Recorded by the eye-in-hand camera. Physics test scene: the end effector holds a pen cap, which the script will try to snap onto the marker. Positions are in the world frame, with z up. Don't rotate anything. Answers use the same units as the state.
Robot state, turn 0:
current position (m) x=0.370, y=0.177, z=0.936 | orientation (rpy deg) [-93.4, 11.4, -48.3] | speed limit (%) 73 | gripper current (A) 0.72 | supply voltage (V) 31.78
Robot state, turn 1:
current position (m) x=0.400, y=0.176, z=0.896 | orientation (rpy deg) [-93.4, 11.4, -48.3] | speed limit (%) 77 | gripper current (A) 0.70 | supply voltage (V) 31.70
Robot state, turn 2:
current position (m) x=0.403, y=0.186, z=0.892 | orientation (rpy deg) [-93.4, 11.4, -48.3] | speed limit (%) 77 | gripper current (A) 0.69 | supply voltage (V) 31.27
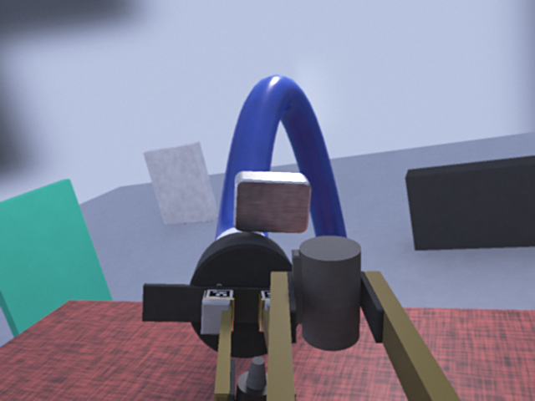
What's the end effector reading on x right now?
0.403

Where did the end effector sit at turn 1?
x=0.400, y=0.176, z=0.896

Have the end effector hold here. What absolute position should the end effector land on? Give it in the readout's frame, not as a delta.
x=0.403, y=0.186, z=0.892
